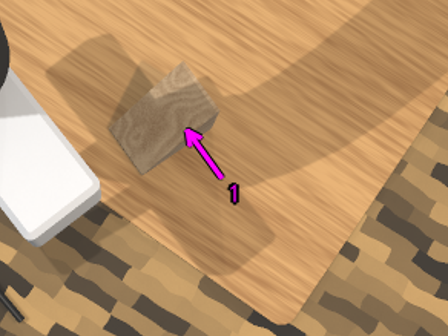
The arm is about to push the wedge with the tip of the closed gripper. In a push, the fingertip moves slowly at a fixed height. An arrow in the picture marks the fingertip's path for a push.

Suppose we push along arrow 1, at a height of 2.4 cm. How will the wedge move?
It slides along with almost no turn.
